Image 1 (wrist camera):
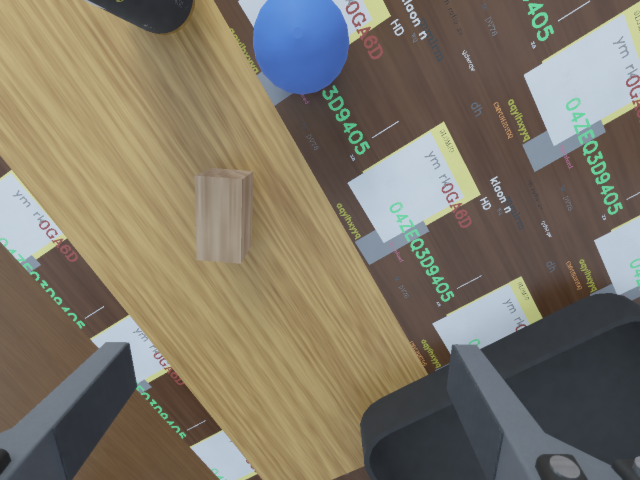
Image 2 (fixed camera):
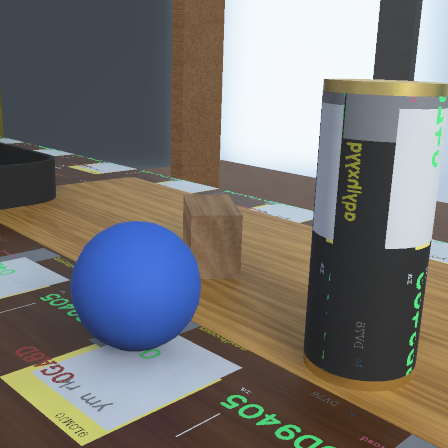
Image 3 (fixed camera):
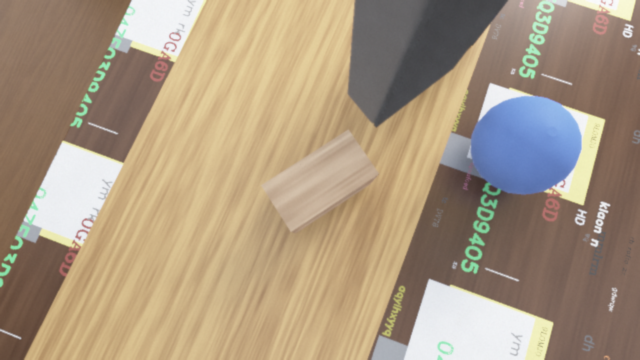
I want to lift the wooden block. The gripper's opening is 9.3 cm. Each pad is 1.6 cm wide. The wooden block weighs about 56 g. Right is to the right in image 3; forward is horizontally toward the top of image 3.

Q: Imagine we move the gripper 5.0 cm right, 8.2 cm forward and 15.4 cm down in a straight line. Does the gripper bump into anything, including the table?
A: No
